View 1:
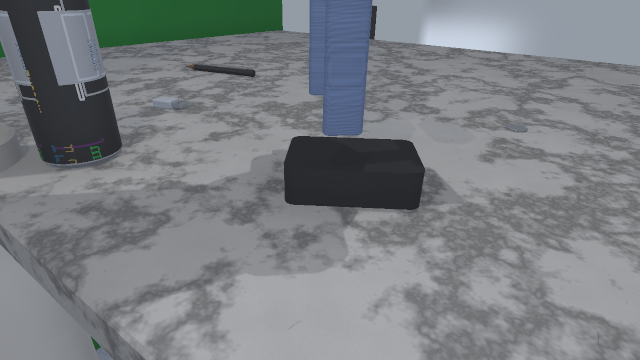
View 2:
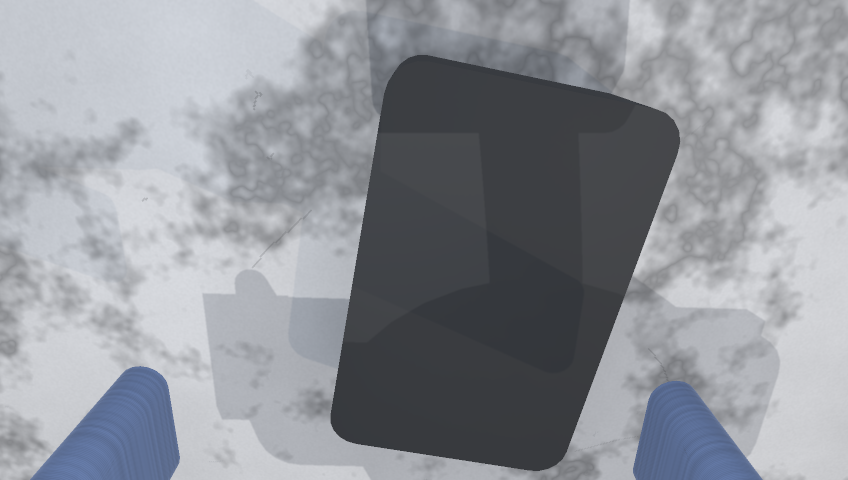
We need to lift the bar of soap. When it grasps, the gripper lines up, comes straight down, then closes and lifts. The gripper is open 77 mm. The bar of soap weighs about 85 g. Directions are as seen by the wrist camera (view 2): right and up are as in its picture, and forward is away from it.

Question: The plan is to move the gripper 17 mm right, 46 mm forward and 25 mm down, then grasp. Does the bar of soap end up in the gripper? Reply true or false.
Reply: false

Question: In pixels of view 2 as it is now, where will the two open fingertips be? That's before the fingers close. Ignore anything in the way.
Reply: [329, 459] and [634, 466]

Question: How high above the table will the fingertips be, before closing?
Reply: 14 mm
